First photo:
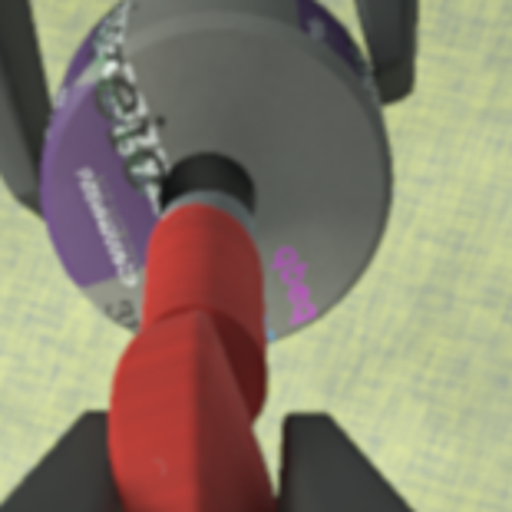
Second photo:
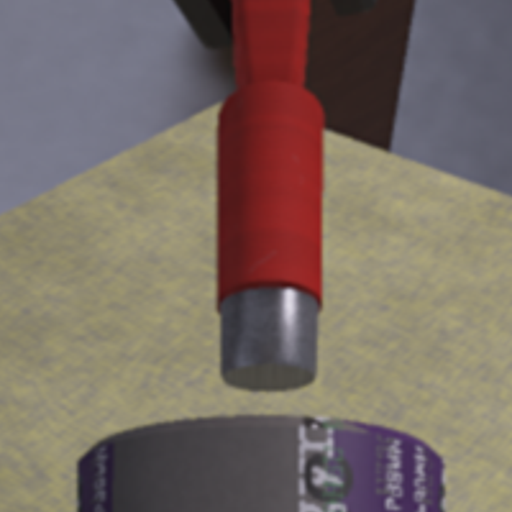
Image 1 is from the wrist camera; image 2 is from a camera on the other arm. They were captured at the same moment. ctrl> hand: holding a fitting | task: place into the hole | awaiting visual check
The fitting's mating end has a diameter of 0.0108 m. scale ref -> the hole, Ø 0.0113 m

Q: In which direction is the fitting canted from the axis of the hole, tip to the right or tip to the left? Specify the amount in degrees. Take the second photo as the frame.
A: 0°
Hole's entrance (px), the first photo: [206, 200]
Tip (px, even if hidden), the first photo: [206, 236]
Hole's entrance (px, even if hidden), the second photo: [268, 459]
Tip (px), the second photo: [268, 378]
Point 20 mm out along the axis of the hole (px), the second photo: [269, 277]
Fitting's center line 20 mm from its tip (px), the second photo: [269, 196]
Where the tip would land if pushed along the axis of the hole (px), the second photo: [268, 459]
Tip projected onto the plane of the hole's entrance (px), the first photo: [206, 200]
